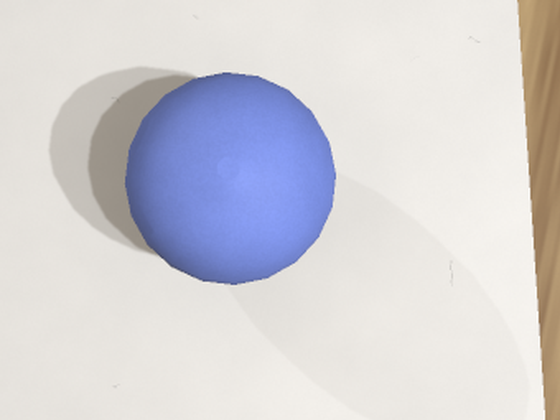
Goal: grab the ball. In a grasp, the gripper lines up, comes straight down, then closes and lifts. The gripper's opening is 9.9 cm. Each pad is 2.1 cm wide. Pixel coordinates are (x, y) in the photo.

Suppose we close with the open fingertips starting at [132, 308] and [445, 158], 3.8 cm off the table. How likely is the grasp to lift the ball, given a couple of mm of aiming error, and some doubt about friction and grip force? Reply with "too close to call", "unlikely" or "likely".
too close to call
